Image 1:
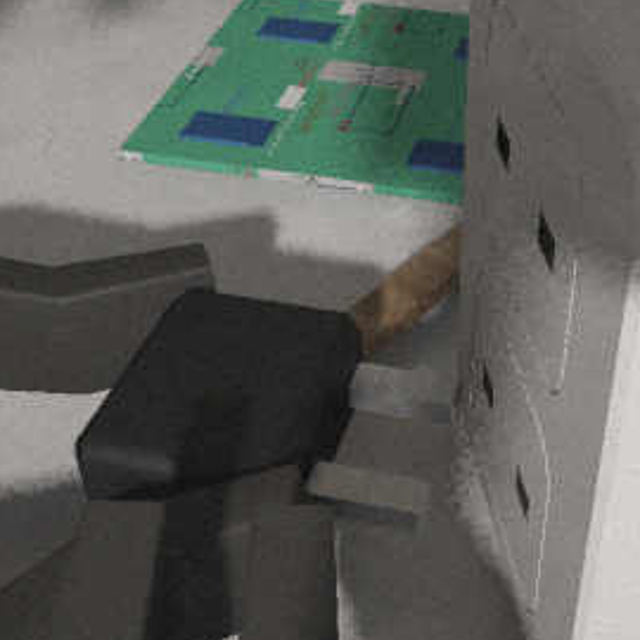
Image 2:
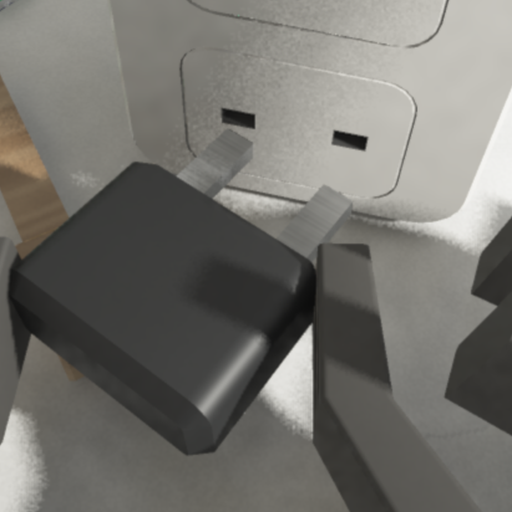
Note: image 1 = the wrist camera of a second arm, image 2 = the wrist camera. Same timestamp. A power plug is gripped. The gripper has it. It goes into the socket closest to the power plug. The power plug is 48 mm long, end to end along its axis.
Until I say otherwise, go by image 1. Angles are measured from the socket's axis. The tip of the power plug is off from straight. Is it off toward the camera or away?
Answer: toward

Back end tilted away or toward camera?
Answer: away

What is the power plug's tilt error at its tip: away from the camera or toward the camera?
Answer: The tip is off by 17° toward the camera.

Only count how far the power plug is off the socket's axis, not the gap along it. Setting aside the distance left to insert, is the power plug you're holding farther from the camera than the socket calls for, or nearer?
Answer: Nearer

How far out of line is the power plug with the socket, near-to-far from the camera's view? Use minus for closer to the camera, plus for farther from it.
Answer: -0.6 mm

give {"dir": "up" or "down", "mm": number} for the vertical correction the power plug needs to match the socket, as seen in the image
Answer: {"dir": "up", "mm": 0.9}

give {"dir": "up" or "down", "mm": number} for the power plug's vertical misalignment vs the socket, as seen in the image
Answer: {"dir": "down", "mm": 0.9}

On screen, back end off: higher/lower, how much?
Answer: Higher, 17°
